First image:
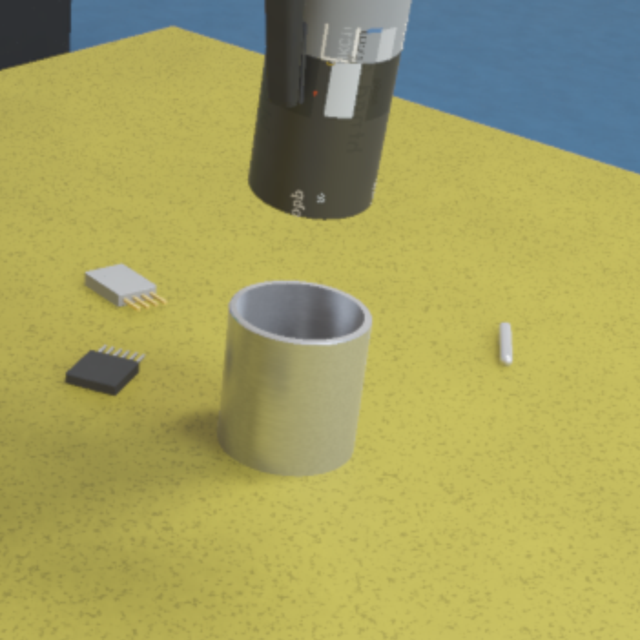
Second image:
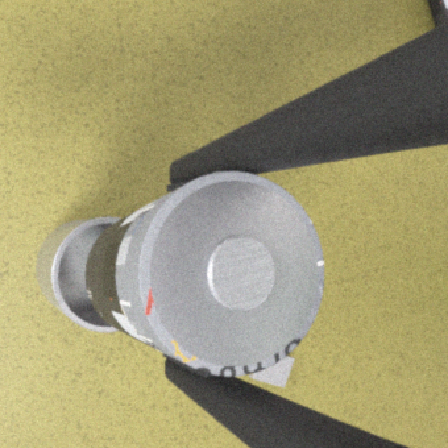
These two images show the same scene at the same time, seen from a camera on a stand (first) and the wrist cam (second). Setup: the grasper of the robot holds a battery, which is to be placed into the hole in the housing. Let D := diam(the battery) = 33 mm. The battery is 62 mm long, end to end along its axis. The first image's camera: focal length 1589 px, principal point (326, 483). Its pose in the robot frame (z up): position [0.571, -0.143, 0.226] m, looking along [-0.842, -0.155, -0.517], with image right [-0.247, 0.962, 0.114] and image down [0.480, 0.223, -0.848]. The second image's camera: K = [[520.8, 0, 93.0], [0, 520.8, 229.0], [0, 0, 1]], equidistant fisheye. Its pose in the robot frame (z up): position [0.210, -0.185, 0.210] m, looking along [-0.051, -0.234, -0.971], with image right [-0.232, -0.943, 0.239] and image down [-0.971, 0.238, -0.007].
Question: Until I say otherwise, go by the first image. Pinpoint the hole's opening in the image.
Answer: (300, 310)
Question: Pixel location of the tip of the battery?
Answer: (310, 189)
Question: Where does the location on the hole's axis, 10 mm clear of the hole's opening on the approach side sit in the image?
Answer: (304, 277)
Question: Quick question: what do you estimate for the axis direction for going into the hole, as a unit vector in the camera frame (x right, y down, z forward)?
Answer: [-0.11, 0.85, 0.52]
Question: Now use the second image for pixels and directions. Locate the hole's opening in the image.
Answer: (109, 275)
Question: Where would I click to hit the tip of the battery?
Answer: (145, 275)
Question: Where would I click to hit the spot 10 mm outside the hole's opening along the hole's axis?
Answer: (118, 277)
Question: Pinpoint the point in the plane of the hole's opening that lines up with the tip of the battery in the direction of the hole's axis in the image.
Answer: (109, 267)
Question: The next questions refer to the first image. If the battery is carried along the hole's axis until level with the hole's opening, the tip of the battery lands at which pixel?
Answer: (296, 314)
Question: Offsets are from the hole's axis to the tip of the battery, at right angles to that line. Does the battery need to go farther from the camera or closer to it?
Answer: Farther from the camera, by 3 mm.
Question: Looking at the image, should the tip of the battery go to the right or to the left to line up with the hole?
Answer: right
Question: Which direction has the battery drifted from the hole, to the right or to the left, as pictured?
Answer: It has drifted to the left.
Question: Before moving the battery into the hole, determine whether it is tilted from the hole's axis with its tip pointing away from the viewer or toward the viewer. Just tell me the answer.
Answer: away
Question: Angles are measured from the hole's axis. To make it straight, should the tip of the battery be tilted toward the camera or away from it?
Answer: The tip should be tilted 7° toward the camera.
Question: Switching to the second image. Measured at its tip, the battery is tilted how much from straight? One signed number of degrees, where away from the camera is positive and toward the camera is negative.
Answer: +6°
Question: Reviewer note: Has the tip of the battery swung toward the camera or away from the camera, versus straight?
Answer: The tip has swung 6° away from the camera.
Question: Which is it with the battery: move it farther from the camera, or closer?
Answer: Move it farther from the camera, 1 mm.
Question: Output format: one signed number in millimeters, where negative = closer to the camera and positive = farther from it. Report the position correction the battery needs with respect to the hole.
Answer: 1
